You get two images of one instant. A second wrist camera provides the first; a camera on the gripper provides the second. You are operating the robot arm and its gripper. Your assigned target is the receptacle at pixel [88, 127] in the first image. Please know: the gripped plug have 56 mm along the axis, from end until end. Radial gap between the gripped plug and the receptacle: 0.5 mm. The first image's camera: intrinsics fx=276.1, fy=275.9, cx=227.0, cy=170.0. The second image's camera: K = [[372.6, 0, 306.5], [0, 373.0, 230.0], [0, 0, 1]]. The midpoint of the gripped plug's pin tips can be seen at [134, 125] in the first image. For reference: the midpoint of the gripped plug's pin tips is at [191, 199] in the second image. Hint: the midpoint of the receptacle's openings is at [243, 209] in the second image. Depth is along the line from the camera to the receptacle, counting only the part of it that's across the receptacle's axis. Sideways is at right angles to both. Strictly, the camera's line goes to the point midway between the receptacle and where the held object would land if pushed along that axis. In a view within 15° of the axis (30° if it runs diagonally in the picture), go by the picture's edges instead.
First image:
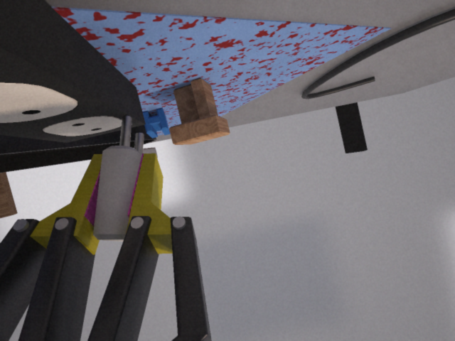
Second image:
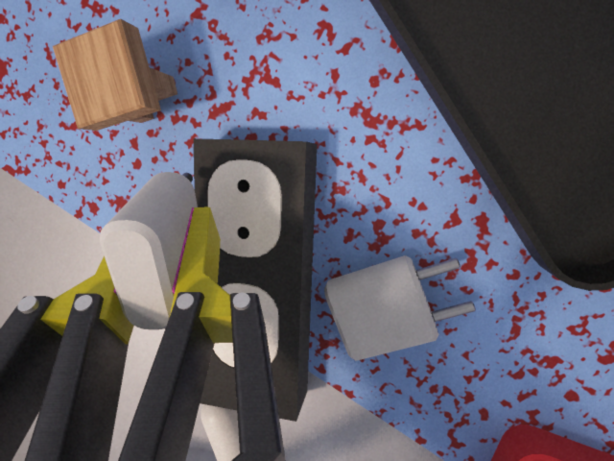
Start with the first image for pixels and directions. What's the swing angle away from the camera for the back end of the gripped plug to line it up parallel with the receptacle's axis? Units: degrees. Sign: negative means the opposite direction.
14
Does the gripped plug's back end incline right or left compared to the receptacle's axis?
left
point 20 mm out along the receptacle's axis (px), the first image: [98, 167]
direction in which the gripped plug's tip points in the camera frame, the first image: [-0.01, -0.96, 0.27]
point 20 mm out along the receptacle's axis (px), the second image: [221, 216]
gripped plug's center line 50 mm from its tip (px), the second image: [145, 272]
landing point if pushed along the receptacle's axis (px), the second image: [196, 198]
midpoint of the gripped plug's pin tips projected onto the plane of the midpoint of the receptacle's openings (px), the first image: [132, 118]
